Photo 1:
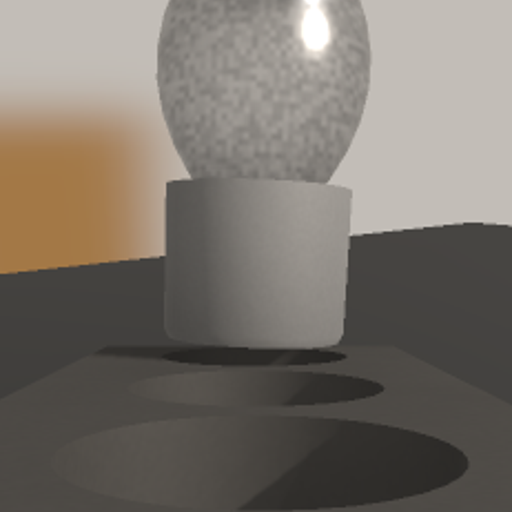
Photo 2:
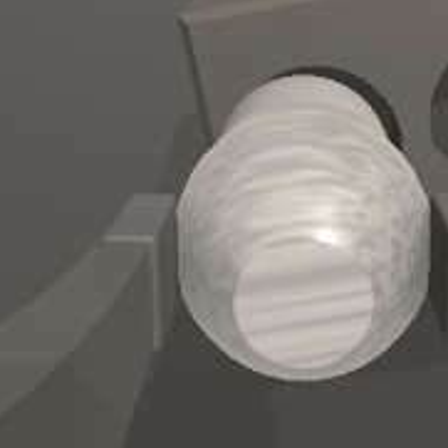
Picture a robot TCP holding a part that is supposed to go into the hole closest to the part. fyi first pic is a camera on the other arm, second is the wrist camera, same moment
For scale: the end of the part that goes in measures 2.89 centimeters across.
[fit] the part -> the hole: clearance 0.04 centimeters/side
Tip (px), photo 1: (253, 338)
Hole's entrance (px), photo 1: (254, 355)
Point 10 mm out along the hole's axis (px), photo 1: (254, 291)
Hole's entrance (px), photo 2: (315, 151)
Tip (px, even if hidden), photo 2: (302, 158)
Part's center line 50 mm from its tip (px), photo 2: (303, 269)
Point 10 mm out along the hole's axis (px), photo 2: (315, 168)
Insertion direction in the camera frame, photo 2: [0.03, -0.27, 0.96]
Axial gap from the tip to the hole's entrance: 3 mm
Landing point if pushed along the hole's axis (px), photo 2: (303, 154)
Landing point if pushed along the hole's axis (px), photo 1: (253, 354)
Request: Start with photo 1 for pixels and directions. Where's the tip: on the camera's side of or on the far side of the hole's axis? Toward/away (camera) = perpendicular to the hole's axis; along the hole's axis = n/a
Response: Far side
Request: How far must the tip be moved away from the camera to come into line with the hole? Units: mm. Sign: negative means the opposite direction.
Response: -2
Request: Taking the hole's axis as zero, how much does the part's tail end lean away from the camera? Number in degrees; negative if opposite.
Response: -1
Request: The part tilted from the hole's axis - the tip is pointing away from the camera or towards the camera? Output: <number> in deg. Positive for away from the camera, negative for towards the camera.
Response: 1
